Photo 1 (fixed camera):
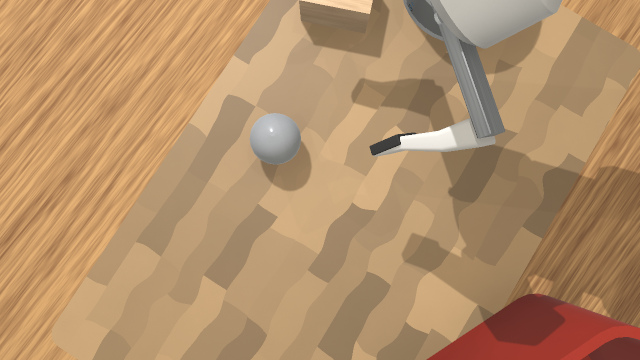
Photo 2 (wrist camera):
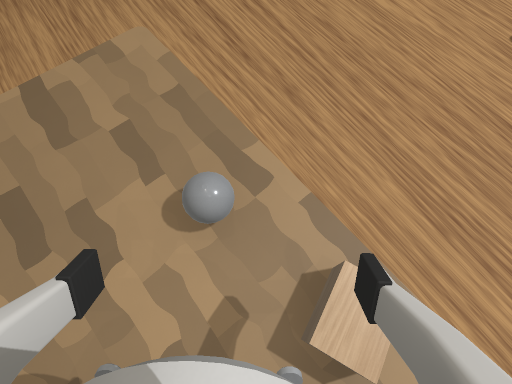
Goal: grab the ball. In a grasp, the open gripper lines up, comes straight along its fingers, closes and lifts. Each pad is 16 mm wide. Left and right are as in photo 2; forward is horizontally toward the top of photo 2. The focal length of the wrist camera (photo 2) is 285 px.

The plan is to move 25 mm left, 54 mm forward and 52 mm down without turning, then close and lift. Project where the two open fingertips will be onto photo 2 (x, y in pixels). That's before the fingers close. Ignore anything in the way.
(120, 194) and (279, 197)

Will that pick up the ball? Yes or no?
Yes

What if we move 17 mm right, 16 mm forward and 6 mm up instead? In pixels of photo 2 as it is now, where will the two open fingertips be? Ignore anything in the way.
(145, 227) and (398, 231)

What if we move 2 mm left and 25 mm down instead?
(122, 276) and (335, 279)
